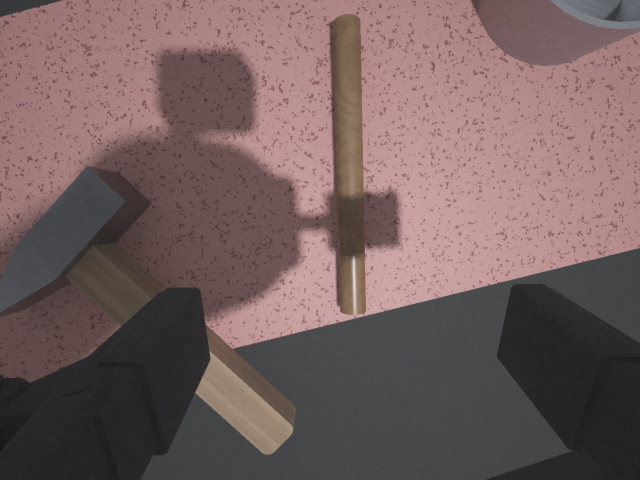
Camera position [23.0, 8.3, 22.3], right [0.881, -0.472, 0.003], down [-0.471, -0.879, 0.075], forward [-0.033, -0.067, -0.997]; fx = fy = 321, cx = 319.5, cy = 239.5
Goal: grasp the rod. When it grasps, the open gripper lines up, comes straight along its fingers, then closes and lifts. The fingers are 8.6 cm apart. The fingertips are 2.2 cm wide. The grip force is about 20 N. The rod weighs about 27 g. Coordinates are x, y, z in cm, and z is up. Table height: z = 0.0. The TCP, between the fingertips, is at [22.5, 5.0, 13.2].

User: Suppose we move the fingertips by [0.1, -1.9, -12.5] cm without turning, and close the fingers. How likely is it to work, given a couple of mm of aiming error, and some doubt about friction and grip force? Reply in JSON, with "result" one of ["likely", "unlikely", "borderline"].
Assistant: {"result": "likely"}

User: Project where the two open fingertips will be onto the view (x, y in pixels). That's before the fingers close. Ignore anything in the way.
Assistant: [286, 286] and [412, 285]

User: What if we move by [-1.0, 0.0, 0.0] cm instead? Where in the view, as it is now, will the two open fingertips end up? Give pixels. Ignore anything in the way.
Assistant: [175, 342] and [470, 338]

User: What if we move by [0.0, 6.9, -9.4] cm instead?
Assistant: [203, 164] and [355, 163]

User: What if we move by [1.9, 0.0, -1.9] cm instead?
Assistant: [274, 280] and [520, 278]
